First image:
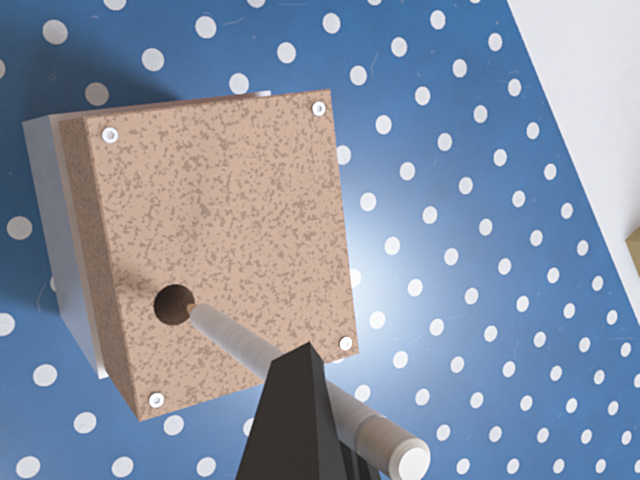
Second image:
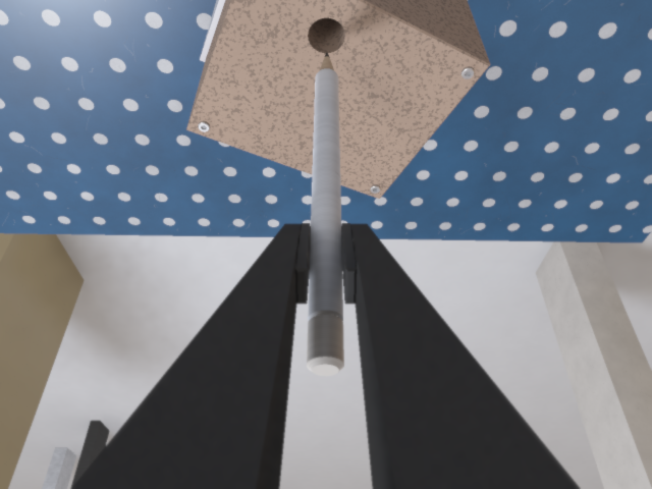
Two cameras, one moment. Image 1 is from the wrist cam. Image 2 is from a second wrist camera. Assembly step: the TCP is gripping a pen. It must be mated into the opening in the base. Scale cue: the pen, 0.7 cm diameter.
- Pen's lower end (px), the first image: (186, 304)
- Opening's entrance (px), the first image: (174, 304)
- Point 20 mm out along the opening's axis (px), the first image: (195, 320)
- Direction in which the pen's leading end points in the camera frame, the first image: [-0.46, -0.13, 0.88]
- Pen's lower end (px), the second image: (326, 53)
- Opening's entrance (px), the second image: (326, 36)
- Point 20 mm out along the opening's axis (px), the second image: (326, 71)
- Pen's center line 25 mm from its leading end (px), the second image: (326, 100)
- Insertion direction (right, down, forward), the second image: [0.00, -0.78, 0.63]
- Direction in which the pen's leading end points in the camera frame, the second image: [0.00, -0.78, 0.63]
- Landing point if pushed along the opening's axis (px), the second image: (326, 41)
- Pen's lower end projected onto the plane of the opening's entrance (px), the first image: (179, 299)

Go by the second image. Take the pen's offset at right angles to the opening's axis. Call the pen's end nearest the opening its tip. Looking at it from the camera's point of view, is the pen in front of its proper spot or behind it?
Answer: behind

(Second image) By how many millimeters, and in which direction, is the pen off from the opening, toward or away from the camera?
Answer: 2.0 mm away from the camera

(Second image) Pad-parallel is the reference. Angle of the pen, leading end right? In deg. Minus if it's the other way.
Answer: 0.2

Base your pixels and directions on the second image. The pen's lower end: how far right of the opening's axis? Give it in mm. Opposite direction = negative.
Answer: 0.1

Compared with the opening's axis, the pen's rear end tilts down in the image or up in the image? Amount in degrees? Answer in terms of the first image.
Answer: 0.2° down

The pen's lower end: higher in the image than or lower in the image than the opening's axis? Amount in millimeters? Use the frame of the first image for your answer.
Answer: 1.2 mm higher

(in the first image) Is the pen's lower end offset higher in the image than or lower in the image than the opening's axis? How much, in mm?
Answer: 1.2 mm higher
